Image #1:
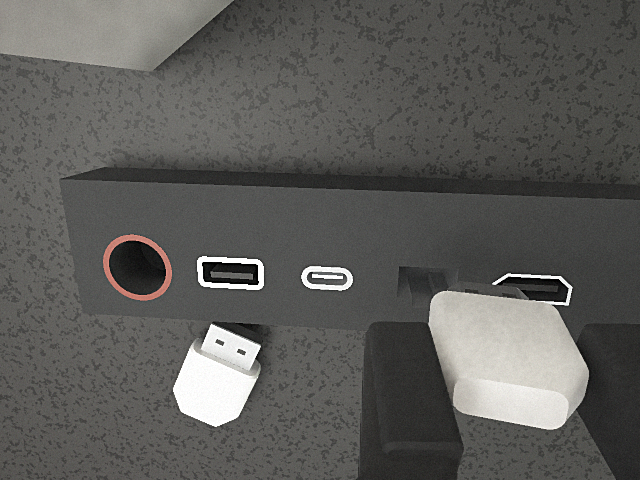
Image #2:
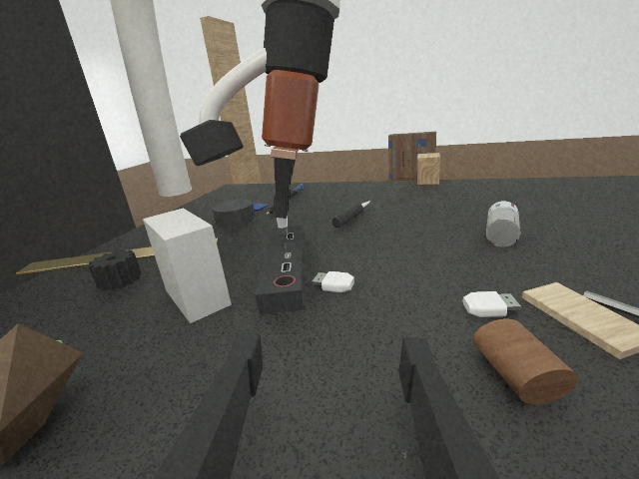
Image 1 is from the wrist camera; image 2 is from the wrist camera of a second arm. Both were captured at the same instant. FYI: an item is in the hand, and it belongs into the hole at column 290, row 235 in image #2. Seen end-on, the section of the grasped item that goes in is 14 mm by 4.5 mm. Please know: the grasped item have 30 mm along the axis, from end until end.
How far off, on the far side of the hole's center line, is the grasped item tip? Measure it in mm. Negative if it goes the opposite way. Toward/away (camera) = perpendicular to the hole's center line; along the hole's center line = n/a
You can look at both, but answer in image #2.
-11.8
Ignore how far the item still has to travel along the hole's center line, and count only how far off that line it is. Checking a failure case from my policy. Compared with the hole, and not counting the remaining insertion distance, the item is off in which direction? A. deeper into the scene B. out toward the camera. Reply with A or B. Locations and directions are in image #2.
B
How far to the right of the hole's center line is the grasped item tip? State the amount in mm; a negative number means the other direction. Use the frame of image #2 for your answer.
-4.3
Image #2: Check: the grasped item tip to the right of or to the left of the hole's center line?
left
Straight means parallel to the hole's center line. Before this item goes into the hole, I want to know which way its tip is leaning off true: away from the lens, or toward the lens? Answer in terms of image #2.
Away from the lens
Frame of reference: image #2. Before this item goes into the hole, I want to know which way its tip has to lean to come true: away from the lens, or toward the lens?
Toward the lens
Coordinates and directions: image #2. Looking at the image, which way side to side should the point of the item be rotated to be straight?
Left
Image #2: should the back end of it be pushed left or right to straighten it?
right
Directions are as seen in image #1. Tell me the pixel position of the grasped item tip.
(486, 294)
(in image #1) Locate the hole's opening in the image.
(531, 289)
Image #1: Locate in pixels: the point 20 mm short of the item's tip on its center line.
(498, 354)
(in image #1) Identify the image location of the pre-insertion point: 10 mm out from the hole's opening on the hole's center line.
(551, 312)
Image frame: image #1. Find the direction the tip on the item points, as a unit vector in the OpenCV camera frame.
[0.27, -0.28, 0.92]
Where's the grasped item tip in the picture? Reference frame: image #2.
(284, 231)
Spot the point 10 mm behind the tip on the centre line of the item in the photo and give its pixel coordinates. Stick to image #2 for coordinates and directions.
(282, 221)
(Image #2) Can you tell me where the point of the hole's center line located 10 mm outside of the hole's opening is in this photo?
(288, 226)
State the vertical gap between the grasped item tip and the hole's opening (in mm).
10.2 mm
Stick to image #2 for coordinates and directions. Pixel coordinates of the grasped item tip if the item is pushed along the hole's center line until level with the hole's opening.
(286, 241)
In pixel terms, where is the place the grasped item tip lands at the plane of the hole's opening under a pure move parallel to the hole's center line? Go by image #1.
(473, 272)
